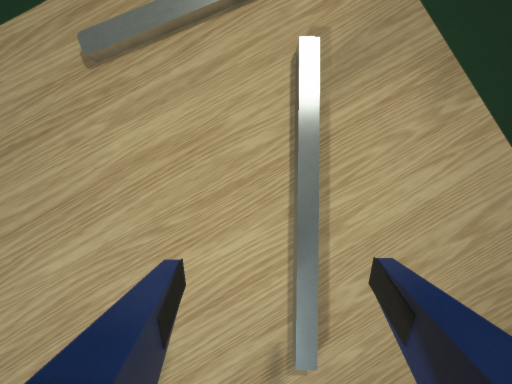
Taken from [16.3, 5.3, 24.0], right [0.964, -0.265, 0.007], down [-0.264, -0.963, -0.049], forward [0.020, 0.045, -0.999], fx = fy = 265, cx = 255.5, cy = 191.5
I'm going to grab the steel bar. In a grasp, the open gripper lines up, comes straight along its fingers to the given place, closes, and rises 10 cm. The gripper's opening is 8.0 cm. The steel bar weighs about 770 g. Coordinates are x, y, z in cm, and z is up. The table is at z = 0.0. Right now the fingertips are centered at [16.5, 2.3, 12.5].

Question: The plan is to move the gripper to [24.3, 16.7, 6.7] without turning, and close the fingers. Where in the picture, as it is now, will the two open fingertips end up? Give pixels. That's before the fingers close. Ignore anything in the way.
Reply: [265, 12] and [383, 11]

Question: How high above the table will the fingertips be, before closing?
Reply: 6.7 cm

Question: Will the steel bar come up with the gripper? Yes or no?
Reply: No

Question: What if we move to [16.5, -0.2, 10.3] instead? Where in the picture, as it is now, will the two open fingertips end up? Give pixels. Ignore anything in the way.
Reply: [208, 309] and [365, 307]

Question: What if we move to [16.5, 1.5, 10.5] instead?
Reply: [199, 278] and [357, 276]

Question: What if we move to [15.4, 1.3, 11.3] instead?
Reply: [173, 294] and [342, 292]

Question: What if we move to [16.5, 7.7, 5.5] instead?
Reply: [191, 171] and [305, 170]

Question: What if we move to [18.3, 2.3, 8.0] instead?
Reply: [233, 244] and [366, 243]

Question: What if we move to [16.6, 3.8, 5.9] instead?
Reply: [205, 225] and [323, 224]
